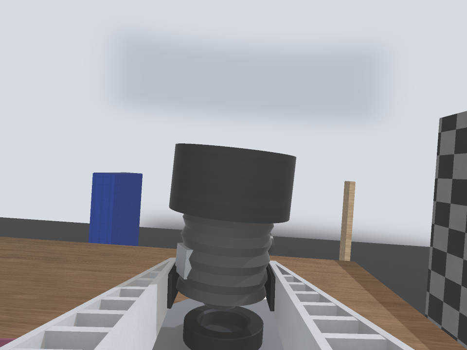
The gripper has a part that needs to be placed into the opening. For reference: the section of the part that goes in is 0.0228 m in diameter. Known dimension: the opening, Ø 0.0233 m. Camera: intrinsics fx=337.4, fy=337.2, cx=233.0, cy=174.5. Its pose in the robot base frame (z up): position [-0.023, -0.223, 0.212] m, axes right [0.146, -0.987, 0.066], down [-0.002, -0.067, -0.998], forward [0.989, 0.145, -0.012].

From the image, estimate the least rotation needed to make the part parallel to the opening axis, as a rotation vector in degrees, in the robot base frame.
[-2, 0, 0]

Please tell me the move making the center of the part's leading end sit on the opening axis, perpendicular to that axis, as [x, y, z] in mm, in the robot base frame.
[6.0, -1.7, 0.0]

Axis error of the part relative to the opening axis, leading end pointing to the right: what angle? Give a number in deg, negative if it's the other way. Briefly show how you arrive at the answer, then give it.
Leading end at (219, 302)
50 mm back along its center line: (231, 193)
If it were straight, that would be at (226, 193)
The difference has a component of 4.6 px to the right
At about 2.21 px/mm, that's 4.6 / 2.21 = 2.1 mm
Its top leans asin(2.1 / 50) = 2° that way, so its leading end points to the left
Final answer: -2

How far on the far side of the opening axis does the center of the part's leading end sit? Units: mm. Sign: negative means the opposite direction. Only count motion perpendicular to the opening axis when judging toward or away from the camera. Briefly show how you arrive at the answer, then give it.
Leading end at (219, 302), opening at (223, 319)
Gap along the axis ≈ 9.9 mm
Pushed straight in, it lands at (218, 324)
Its miss has a component of 5.5 px nearer to the camera
Scale that way ≈ 0.97 px/mm
Offset = 5.5 / 0.97 = 5.7 mm
Final answer: -5.7

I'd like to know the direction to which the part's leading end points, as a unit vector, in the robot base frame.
[0.00, 0.04, -1.00]

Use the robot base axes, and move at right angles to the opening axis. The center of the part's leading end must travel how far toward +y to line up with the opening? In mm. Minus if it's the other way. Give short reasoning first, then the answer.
Move to the right ≈ 2.6 mm, along [0.15, -0.99, 0.00]
Move further from the camera ≈ 5.7 mm, along [0.99, 0.15, 0.00]
y: 2.6 × -0.99 + 5.7 × 0.15 = -1.7 mm
Final answer: -1.7

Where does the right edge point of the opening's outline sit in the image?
(248, 320)

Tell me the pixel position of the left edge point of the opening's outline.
(199, 317)

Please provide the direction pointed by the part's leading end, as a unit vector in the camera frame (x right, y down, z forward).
[-0.11, 0.99, 0.02]

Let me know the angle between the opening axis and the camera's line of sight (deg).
66°

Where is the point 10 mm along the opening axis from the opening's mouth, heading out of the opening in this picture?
(225, 298)
